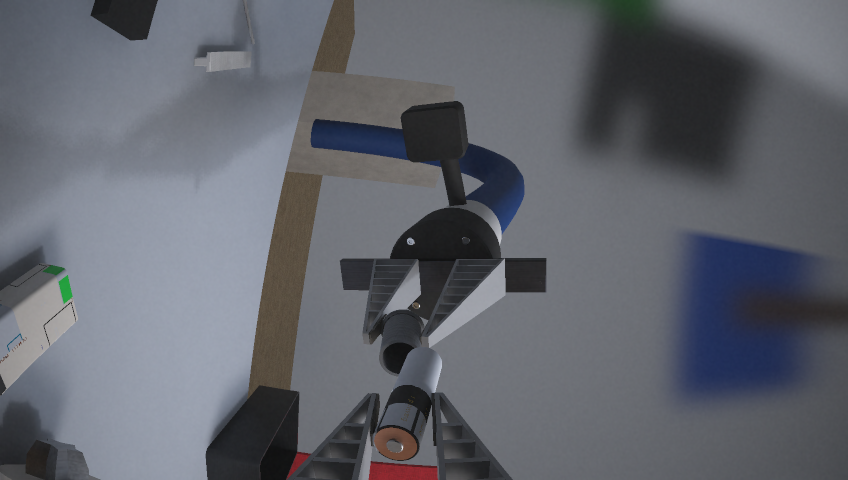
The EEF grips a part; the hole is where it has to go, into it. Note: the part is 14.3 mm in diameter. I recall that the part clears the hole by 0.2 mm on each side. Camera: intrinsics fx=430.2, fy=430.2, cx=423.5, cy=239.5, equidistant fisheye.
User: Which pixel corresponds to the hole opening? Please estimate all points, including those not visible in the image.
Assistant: [400, 358]
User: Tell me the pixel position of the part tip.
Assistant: [424, 362]
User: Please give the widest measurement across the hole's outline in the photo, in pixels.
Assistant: 37 px
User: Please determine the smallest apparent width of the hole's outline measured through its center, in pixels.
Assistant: 31 px
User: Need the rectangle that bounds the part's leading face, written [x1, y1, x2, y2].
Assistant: [406, 346, 442, 377]
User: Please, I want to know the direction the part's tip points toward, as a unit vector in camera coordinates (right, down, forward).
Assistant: [0.17, -0.24, 0.96]
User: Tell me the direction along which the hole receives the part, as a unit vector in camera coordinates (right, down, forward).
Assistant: [-0.01, -0.23, 0.97]
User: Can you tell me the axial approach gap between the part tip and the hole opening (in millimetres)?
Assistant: 4.1 mm
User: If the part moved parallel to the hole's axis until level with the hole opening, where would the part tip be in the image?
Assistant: [424, 357]
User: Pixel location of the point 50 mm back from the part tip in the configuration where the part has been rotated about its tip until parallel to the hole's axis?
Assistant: [426, 444]
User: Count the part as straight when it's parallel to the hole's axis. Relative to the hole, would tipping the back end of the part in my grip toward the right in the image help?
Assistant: Yes
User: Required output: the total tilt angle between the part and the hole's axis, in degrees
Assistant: 10°
